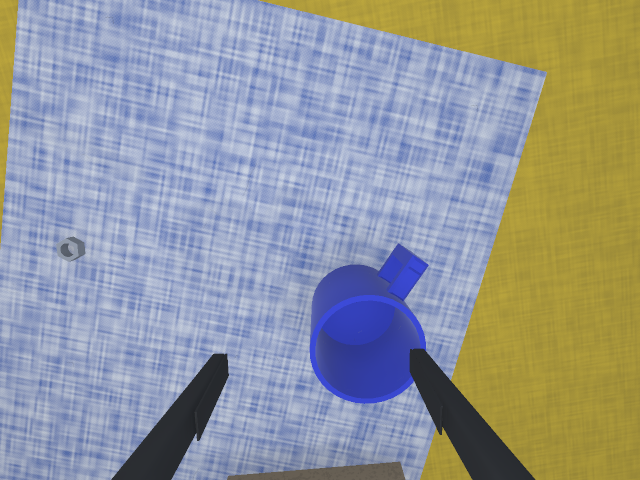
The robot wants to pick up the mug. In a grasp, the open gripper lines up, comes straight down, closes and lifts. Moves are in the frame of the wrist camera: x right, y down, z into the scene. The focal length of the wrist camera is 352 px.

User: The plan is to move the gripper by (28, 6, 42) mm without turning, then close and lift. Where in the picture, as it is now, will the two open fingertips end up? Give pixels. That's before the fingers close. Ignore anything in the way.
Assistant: (293, 348) and (438, 345)

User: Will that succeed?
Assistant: No
